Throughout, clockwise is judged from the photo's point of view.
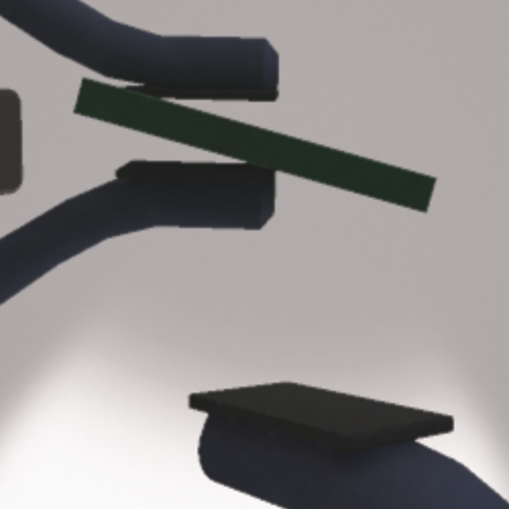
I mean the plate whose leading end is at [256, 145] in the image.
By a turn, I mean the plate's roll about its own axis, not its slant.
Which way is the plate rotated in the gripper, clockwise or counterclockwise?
clockwise
